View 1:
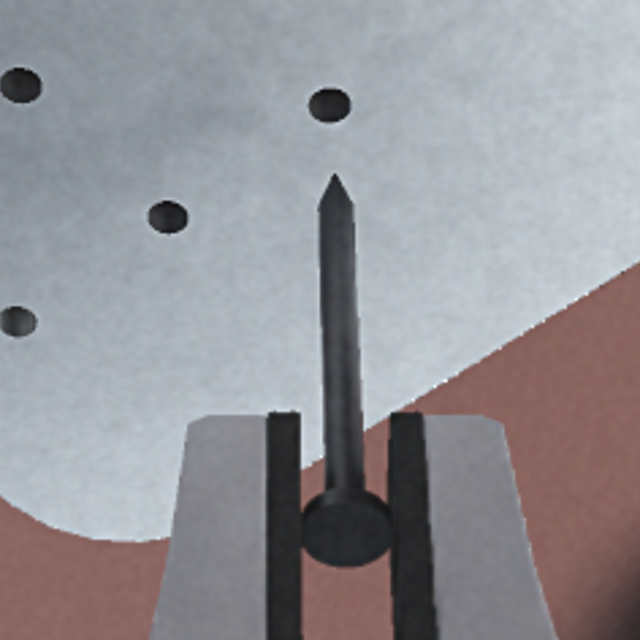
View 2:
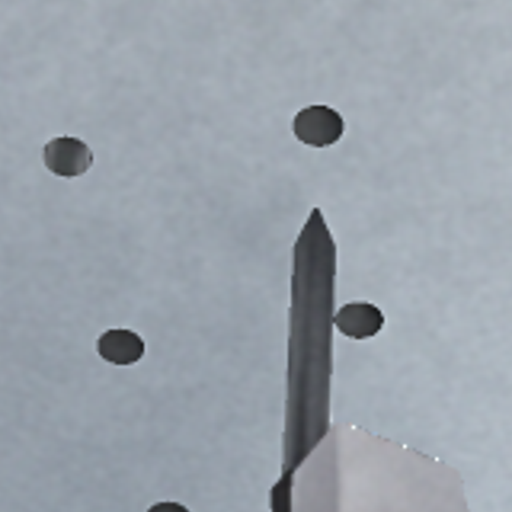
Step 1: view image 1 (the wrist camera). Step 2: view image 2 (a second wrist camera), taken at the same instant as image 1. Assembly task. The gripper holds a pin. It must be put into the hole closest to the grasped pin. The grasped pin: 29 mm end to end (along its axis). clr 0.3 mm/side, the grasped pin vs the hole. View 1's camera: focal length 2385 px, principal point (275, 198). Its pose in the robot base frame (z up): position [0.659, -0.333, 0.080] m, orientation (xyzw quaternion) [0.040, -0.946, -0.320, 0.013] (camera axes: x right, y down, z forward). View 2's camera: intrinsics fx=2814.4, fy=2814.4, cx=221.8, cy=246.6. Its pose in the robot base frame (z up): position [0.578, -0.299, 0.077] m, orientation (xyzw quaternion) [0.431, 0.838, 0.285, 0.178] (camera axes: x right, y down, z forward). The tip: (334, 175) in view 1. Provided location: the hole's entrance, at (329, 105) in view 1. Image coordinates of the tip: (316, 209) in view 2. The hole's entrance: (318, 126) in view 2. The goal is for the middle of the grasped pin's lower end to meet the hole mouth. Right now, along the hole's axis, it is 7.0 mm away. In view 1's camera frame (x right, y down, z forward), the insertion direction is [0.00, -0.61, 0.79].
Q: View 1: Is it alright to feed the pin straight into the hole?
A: Yes. It's lined up and straight, so guide it straight in.
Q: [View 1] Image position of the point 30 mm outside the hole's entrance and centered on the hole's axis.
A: (340, 452)
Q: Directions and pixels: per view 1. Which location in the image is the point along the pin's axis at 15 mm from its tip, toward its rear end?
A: (340, 346)
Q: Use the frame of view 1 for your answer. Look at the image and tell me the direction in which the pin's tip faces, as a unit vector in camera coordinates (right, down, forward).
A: [0.00, -0.61, 0.79]
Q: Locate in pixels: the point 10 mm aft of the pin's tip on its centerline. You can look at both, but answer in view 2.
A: (310, 344)
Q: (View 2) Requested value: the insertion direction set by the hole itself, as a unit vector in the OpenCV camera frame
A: [0.05, -0.63, 0.77]
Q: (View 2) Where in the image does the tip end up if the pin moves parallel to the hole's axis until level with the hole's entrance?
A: (319, 124)
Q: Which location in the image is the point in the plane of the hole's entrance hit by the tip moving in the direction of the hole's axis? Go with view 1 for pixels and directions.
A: (332, 105)
